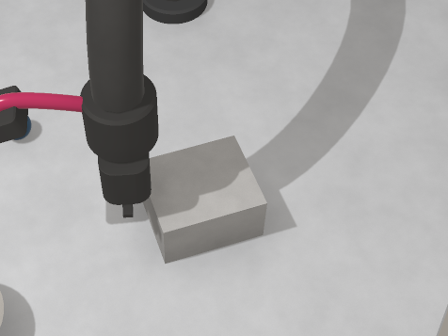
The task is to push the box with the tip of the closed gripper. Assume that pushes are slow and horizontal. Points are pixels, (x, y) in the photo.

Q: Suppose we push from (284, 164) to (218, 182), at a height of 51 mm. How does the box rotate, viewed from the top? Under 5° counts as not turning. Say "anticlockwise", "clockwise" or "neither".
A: neither
